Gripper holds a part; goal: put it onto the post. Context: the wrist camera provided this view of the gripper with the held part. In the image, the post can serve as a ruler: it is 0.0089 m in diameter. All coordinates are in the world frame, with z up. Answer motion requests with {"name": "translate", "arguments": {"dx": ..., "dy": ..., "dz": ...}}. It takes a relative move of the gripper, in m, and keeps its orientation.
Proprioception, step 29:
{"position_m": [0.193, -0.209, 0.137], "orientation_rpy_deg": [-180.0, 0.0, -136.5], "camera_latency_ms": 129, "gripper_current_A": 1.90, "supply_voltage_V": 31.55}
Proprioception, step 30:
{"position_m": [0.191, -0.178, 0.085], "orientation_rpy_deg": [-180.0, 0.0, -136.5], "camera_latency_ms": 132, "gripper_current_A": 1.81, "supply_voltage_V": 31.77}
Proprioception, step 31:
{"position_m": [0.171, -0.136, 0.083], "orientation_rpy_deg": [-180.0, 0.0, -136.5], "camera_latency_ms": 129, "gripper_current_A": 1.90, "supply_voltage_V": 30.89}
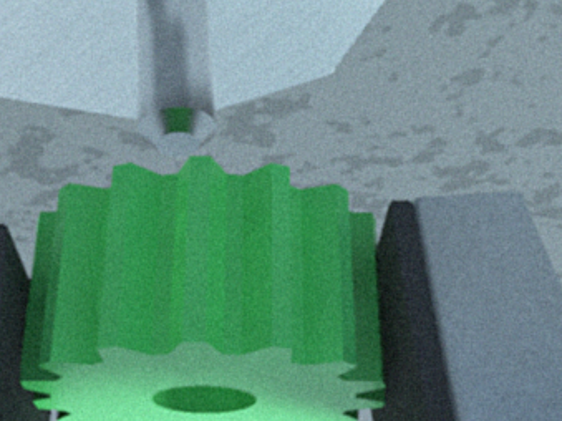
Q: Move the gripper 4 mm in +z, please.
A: {"name": "translate", "arguments": {"dx": 0.000, "dy": 0.000, "dz": 0.004}}

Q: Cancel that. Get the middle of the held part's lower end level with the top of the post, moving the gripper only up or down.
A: {"name": "translate", "arguments": {"dx": 0.000, "dy": 0.000, "dz": -0.017}}

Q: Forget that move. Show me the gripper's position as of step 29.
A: [0.193, -0.209, 0.137]
